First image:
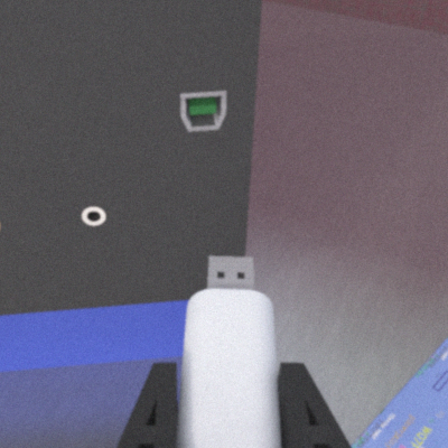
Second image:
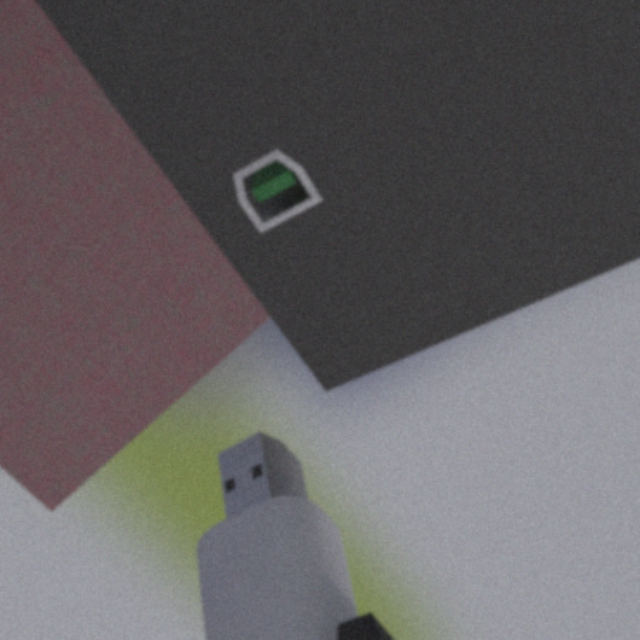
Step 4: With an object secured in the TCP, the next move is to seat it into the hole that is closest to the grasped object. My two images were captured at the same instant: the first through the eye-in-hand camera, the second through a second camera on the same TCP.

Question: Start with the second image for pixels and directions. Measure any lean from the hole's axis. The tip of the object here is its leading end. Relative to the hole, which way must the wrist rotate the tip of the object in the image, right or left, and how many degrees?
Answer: Right, 10.7 degrees

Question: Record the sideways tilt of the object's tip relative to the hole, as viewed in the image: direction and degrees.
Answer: Left, 10.7°

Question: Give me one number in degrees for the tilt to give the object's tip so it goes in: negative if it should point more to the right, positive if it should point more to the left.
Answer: -10.7°

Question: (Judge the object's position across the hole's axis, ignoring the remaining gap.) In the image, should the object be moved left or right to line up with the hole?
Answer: Left

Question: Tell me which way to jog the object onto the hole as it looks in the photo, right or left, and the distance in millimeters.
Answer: Left, 1.3 millimeters

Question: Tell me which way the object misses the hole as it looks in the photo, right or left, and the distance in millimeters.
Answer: Right, 1.3 millimeters
